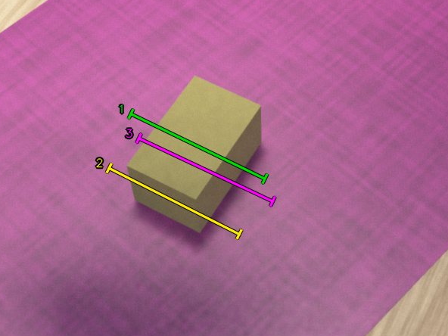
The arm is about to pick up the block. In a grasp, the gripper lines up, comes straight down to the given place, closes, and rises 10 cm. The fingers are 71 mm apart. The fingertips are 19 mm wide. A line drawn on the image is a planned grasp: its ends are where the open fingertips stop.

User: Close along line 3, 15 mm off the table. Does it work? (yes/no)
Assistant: yes
